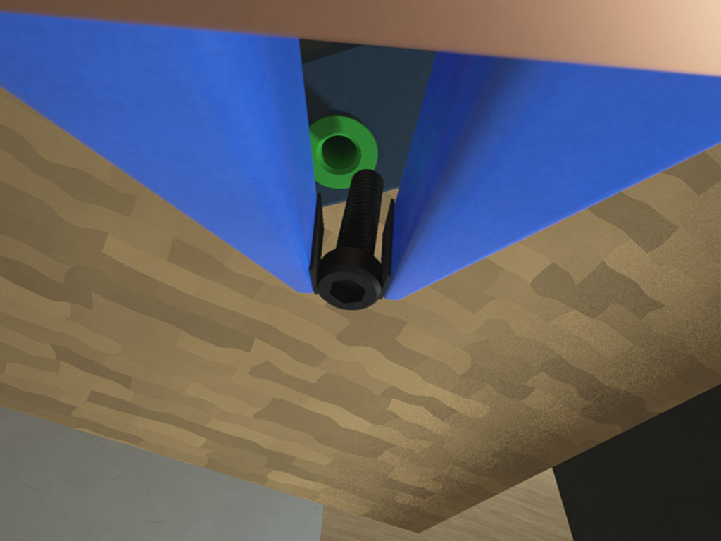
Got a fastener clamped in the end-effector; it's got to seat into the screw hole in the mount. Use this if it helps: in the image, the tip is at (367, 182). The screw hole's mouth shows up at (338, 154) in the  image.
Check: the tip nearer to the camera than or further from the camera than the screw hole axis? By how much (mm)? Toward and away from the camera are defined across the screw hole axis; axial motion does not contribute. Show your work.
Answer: Tip at (367, 182), screw hole at (338, 154)
Gap along the axis ≈ 9.2 mm
Pushed straight in, it lands at (368, 167)
Its miss has a component of 9.6 px further from the camera
Scale that way ≈ 2.99 px/mm
Offset = 9.6 / 2.99 = 3.2 mm
So: Further, 3.2 mm
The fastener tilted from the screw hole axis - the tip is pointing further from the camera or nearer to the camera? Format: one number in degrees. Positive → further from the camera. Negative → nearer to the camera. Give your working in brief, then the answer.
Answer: Tip at (367, 182)
30 mm back along its center line: (354, 253)
If it were straight, that would be at (365, 243)
The difference has a component of 11.4 px further from the camera
At about 3.22 px/mm, that's 11.4 / 3.22 = 3.5 mm
Its rear end leans asin(3.5 / 30) = 7° that way, so its tip points nearer to the camera
So: -7
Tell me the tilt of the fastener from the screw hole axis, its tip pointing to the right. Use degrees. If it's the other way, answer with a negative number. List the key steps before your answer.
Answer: Tip at (367, 182)
30 mm back along its center line: (354, 253)
If it were straight, that would be at (365, 243)
The difference has a component of 9.2 px to the left
At about 4.06 px/mm, that's 9.2 / 4.06 = 2.3 mm
Its rear end leans asin(2.3 / 30) = 4° that way, so its tip points to the right
So: 4
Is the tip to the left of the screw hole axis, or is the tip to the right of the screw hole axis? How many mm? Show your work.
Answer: Tip at (367, 182), screw hole at (338, 154)
Gap along the axis ≈ 9.2 mm
Pushed straight in, it lands at (368, 167)
Its miss has a component of 30.7 px to the right
Scale that way ≈ 3.26 px/mm
Offset = 30.7 / 3.26 = 9.4 mm
So: Right, 9.4 mm
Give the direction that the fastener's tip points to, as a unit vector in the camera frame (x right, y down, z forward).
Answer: [0.12, -0.72, 0.68]
